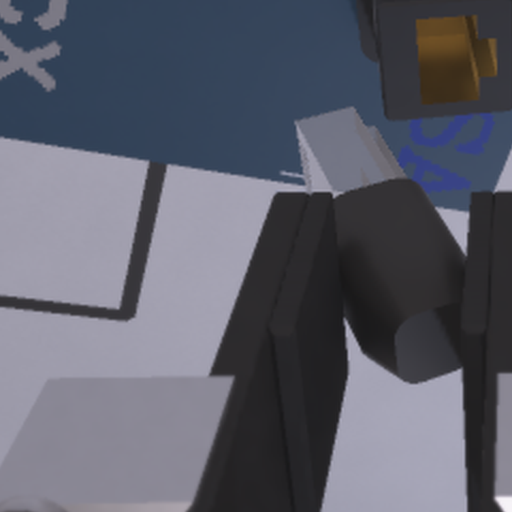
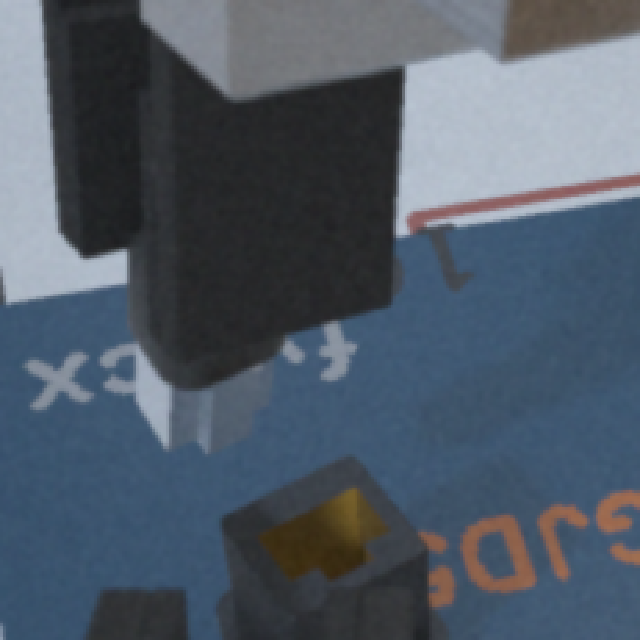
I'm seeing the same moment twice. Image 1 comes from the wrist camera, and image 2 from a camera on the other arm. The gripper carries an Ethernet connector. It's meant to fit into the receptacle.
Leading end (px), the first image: [329, 154]
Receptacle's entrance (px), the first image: [448, 61]
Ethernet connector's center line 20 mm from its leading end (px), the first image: [389, 261]
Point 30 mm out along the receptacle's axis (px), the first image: [480, 226]
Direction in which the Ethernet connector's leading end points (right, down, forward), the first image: [-0.44, -0.57, 0.69]
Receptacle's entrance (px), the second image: [323, 533]
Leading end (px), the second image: [202, 404]
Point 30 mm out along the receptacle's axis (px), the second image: [304, 331]
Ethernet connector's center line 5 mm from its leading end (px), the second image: [204, 380]
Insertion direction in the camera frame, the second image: [-0.02, 0.58, 0.81]
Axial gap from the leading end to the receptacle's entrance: 9 mm
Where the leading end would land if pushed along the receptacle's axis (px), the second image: [212, 462]
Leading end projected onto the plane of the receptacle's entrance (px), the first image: [327, 106]
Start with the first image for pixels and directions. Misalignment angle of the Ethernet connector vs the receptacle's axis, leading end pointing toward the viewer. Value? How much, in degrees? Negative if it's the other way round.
0
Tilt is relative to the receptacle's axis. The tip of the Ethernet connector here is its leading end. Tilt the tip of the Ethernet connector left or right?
Right
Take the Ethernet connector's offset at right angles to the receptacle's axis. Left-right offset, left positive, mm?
15 mm
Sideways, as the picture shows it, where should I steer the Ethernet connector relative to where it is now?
Further right
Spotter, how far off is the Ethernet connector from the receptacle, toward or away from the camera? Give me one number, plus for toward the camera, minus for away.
-5 mm
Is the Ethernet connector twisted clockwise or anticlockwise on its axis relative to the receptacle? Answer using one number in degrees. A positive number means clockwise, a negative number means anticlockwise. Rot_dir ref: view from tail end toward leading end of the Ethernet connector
0
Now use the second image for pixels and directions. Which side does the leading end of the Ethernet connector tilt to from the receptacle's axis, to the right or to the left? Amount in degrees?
Left, 7°
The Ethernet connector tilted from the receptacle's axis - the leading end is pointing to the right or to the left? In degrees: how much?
Left, 7°
